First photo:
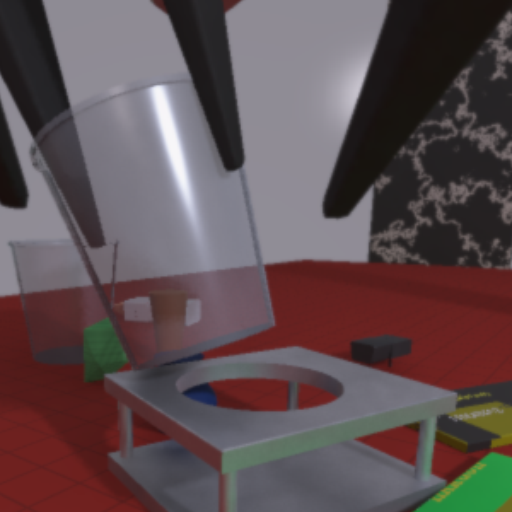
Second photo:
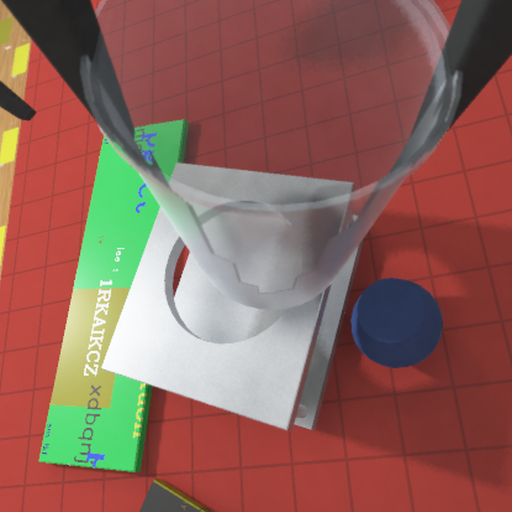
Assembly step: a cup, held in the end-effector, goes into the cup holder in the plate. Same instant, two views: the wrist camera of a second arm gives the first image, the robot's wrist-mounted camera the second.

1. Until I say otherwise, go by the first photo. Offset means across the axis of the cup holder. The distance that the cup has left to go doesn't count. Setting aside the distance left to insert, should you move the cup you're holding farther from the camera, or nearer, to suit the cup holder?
Nearer
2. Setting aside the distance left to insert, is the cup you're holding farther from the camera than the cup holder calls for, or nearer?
Farther
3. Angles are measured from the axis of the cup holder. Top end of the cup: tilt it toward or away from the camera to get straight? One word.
toward
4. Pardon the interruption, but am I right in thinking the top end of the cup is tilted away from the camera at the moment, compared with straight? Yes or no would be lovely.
Yes
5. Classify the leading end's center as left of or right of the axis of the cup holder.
left
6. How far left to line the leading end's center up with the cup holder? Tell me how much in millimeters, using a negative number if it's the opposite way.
-19.5
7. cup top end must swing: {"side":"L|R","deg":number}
{"side":"R","deg":18}
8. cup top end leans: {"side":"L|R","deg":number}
{"side":"L","deg":18}
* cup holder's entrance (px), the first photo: (258, 383)
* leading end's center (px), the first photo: (203, 347)
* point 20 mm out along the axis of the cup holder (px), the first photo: (260, 326)
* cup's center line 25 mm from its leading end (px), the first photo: (182, 280)
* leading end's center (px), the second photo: (271, 238)
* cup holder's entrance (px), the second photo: (230, 268)
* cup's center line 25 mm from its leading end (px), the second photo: (272, 199)
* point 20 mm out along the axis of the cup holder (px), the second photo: (205, 250)
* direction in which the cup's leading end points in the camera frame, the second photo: [-0.05, 0.39, 0.92]
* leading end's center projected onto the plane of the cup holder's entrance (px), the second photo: (281, 248)
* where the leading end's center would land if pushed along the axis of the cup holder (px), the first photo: (203, 375)
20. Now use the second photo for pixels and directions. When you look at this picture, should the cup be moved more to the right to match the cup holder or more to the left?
left
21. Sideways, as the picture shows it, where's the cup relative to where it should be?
Too far right
